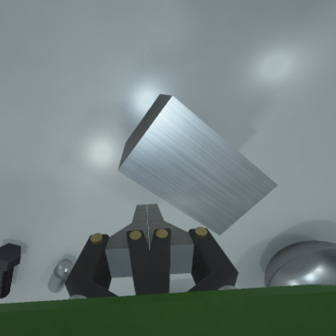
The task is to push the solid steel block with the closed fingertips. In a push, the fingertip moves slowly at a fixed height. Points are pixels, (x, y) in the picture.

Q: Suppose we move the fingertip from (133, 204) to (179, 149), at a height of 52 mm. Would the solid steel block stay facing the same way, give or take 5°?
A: No.
